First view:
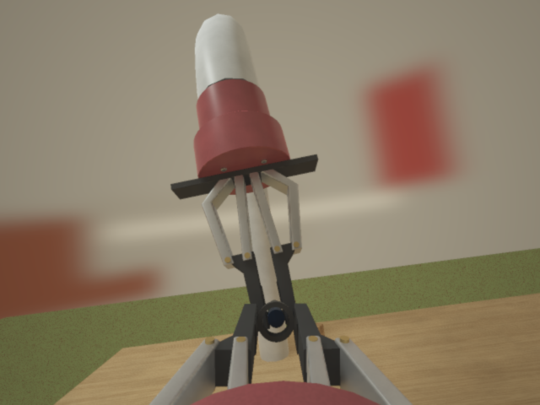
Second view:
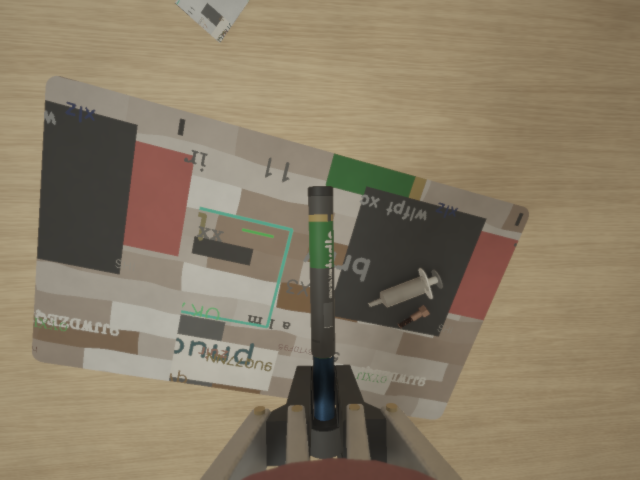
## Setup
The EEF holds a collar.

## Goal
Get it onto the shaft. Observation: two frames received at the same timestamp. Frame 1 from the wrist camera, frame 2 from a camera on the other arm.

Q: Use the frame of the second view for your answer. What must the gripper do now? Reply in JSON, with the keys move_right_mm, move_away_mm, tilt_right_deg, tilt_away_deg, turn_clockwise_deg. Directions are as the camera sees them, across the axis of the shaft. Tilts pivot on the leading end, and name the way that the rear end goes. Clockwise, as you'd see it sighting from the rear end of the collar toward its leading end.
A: {"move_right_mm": 0.4, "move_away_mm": 0.2, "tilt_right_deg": 0, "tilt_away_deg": 0, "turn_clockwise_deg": 0}
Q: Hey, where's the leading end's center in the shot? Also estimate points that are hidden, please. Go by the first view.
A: [275, 319]
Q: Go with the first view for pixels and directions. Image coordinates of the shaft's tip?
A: [276, 318]
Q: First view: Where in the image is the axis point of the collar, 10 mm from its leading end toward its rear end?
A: [275, 320]
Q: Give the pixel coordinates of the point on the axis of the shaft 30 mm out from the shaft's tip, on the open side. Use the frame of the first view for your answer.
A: [276, 324]
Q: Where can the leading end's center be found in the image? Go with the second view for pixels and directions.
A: [323, 417]
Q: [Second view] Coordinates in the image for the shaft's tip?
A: [324, 414]
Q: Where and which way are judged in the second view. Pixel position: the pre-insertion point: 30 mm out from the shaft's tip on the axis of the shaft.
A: [325, 465]
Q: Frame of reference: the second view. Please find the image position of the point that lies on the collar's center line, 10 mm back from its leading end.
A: [324, 434]
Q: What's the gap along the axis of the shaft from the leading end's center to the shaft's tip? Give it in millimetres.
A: 1.8 mm
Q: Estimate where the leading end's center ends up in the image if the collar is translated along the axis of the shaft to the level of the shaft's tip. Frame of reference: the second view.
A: [323, 414]
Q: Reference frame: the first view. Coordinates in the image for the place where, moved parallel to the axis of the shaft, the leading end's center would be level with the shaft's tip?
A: [275, 318]
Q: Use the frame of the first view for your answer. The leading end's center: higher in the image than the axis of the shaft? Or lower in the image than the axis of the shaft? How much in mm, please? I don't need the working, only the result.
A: 0.1 mm higher
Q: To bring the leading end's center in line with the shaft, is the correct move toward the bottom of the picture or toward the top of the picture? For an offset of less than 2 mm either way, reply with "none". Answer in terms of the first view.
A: none
